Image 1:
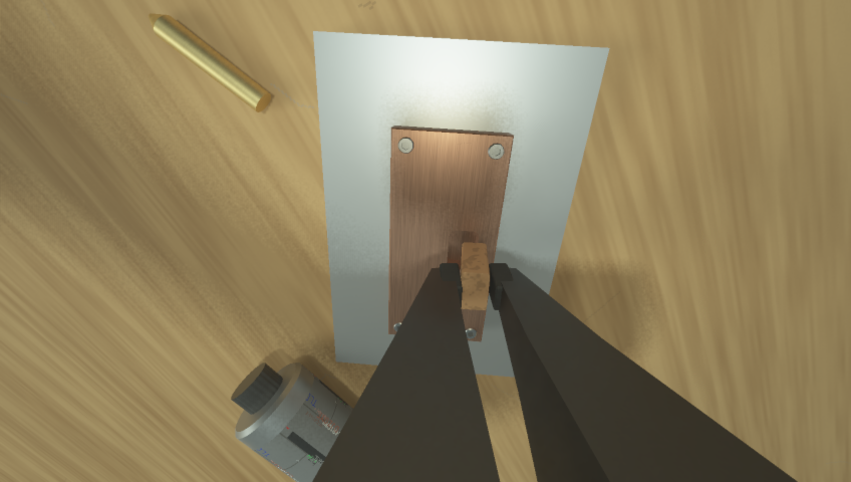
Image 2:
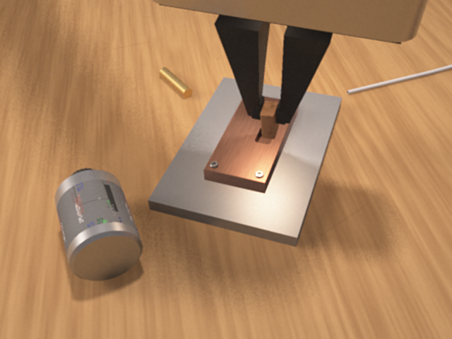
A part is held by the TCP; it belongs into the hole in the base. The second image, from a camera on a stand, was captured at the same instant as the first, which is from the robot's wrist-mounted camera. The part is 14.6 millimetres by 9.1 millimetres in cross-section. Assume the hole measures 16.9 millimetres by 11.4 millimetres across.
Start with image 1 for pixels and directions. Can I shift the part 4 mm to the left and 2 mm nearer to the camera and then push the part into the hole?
Not yet. Swing the part's tail end 4.0° to the right and 3.4° nearer to the camera, pivoting on its leading end. Twist it 3.2° clockwise, as seen from its tail end. Then make that move, and slide it straight in.
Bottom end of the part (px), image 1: x=473, y=259
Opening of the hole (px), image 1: x=462, y=250
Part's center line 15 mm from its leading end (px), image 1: x=473, y=282
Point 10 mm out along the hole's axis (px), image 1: x=463, y=262
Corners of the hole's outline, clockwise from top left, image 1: x=449, y=229, x=479, y=232, x=474, y=270, x=446, y=268
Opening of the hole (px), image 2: x=265, y=135
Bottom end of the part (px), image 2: x=270, y=131
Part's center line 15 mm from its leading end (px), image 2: x=269, y=114
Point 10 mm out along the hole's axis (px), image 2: x=265, y=124
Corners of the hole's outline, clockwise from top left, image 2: x=261, y=126, x=276, y=129, x=269, y=144, x=253, y=141
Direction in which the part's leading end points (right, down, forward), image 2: [0.11, 0.67, 0.73]
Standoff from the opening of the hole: 6 mm
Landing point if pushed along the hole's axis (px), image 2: x=270, y=137
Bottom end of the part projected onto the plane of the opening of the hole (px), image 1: x=472, y=253
